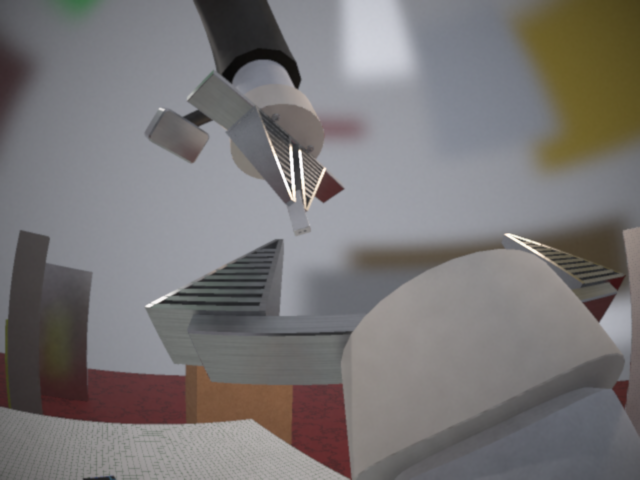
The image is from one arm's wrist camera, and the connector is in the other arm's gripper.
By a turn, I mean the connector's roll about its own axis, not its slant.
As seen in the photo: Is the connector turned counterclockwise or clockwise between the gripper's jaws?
clockwise
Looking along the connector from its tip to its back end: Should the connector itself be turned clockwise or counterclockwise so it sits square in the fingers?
counterclockwise
